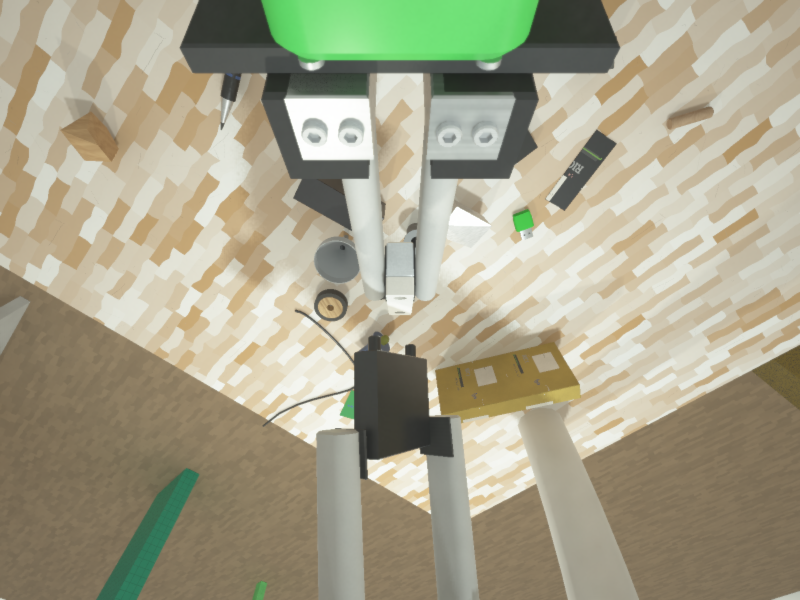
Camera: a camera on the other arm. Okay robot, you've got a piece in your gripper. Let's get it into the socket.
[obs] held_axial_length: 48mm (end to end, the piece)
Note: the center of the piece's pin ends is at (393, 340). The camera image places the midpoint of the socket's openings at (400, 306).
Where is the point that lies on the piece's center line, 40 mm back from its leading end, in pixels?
(396, 432)
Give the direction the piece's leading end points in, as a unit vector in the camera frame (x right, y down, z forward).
[-0.03, -0.97, 0.26]
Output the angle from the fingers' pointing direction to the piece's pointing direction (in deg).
2 deg
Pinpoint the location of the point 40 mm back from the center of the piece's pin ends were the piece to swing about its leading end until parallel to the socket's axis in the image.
(393, 432)
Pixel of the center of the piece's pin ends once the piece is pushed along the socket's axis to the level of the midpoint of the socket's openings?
(393, 305)
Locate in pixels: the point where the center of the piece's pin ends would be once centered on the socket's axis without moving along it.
(400, 341)
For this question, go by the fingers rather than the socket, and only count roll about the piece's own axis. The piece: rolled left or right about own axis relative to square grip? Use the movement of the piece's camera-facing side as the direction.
Right
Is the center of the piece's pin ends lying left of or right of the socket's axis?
Left
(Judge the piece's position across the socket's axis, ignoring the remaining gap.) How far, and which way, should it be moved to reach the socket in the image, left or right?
2.9 mm right
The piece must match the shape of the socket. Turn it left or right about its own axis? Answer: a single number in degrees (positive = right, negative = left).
+29
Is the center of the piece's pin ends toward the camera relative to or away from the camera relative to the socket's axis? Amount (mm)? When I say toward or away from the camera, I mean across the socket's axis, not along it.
Unclear from this view: probably between 6.0 mm toward and 4.0 mm away. A closer look or another angle would help.
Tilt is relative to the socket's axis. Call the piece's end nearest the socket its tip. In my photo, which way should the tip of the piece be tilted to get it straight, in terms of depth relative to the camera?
Toward the camera
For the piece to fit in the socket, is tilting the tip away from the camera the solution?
No
